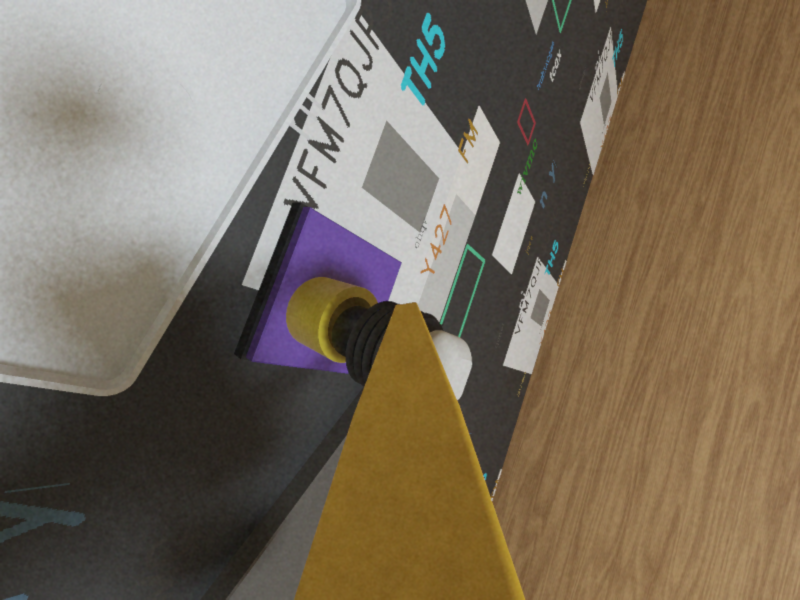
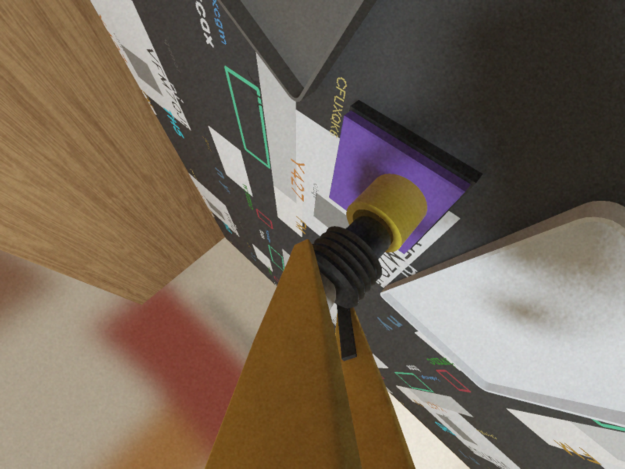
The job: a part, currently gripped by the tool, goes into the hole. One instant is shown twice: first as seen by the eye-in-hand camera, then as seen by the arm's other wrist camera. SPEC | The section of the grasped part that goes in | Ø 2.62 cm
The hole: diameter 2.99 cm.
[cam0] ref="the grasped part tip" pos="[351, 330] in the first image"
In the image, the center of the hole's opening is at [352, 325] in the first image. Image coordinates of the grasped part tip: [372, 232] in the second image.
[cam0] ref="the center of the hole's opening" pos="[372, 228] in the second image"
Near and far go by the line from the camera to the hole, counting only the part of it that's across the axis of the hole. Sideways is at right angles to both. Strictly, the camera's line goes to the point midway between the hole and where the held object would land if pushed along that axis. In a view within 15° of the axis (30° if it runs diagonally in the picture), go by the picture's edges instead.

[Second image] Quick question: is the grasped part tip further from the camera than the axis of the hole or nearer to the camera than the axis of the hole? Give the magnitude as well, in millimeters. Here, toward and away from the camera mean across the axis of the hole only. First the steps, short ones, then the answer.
The second image: tip at [372, 232], hole at [372, 228]
The first image: tip at [351, 330], hole at [352, 325]
Let g be the gap along the axis, d the offset away from the second image's camera, and s the offset to the right in the second image
s ≈ 2.0 mm
In the second image it looks 1.5 mm out along the axis: 0.85 g + 0.53 d = 1.5
In the first image it looks 2.4 mm across the axis (down is positive): -1.0 d - 0.04 s = 2.4
Solving: g = 3.3 mm, d = -2.5 mm
Final answer: nearer, 2.5 mm

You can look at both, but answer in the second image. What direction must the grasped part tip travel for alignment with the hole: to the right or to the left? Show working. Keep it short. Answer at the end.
Tip at [372, 232], hole at [372, 228]
Gap along the axis ≈ 3.3 mm
Pushed straight in, it lands at [375, 228]
Its miss has a component of 3.2 px to the right
Scale that way ≈ 1.64 px/mm
Offset = 3.2 / 1.64 = 2.0 mm
Final answer: left
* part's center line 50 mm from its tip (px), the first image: [431, 366]
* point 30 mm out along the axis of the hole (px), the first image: [394, 342]
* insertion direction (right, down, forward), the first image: [-0.74, -0.21, 0.64]
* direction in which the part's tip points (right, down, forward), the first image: [-0.75, -0.24, 0.62]
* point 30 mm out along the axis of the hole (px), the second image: [342, 261]
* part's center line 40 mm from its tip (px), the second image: [329, 277]
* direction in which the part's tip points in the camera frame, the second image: [0.68, -0.62, 0.40]
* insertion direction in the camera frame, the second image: [0.66, -0.64, 0.38]
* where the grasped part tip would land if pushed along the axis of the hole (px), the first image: [347, 328]
